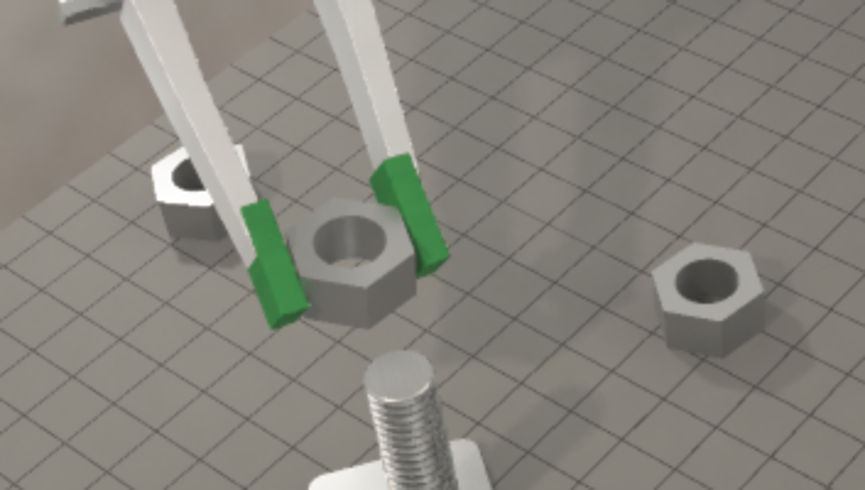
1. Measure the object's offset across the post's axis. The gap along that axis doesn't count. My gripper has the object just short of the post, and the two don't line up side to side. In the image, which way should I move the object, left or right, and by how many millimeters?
Right, 8 mm

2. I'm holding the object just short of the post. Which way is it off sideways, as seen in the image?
Left.

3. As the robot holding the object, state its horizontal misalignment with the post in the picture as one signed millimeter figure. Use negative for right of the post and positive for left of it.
+8 mm

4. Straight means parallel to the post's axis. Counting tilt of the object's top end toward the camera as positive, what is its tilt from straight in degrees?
3°

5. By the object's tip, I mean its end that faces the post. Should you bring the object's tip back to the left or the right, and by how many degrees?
The right, 6°

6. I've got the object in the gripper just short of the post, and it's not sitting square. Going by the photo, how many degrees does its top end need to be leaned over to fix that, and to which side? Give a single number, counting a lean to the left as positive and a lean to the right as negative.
6°

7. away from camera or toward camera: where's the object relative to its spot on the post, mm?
away from camera, 44 mm

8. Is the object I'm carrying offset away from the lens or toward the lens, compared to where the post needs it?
It's offset away from the lens.
